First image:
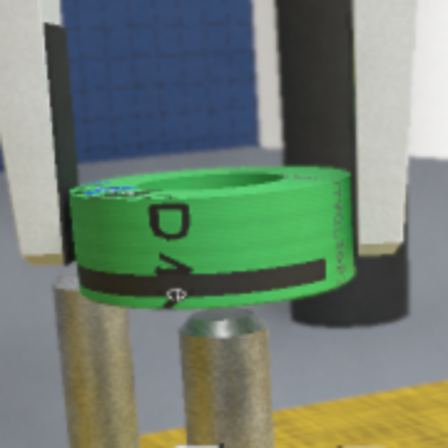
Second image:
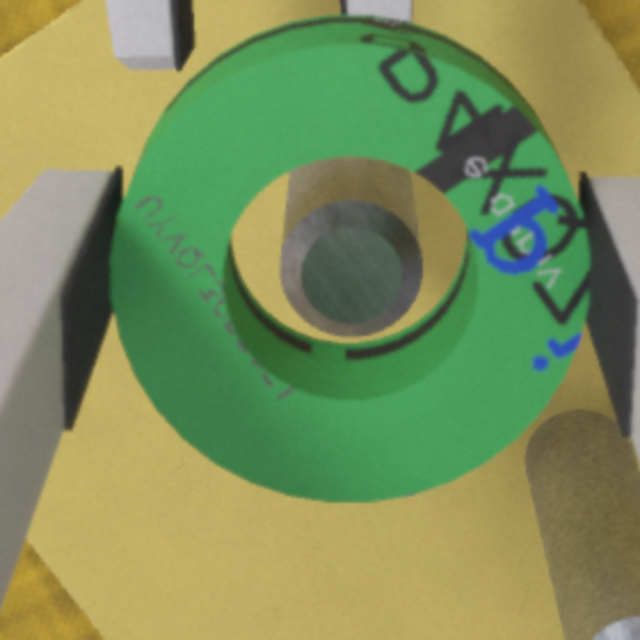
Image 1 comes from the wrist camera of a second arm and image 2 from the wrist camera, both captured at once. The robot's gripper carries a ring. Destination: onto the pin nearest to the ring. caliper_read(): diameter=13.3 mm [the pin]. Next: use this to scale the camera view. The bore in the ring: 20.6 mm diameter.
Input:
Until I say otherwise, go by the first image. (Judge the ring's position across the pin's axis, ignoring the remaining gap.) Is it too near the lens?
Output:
Yes
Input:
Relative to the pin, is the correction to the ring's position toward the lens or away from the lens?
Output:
Away from the lens
